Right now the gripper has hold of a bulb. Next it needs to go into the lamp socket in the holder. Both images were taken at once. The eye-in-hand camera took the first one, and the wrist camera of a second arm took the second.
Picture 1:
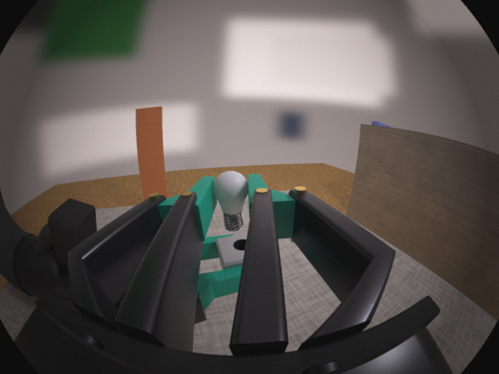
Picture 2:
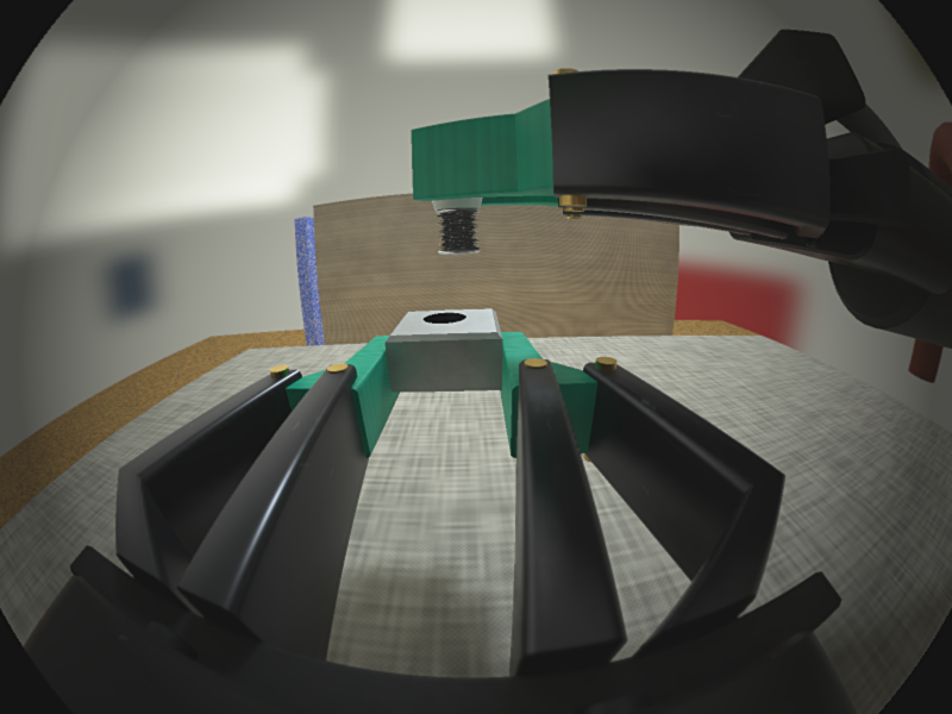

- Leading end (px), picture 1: (233, 226)
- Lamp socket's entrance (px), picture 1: (242, 244)
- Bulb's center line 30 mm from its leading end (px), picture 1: (230, 179)
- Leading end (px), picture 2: (459, 252)
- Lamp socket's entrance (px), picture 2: (444, 317)
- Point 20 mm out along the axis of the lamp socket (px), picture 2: (441, 251)
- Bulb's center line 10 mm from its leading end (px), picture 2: (457, 216)
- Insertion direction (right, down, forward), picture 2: [0.03, 0.93, 0.37]
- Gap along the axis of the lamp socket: 1.97 cm
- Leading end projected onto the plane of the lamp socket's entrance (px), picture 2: (462, 322)
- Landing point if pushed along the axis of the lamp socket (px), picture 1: (236, 251)
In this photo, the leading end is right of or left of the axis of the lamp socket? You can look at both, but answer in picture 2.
Right
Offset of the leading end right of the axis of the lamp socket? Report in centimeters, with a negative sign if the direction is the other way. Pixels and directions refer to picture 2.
0.51
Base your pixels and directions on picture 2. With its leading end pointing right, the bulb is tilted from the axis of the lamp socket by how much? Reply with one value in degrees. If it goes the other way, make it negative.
1
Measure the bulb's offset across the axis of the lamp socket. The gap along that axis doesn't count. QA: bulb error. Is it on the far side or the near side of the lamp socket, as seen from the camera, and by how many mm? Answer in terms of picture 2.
Near side, 6.3 mm
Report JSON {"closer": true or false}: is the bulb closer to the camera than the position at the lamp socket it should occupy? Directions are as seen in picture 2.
{"closer": true}
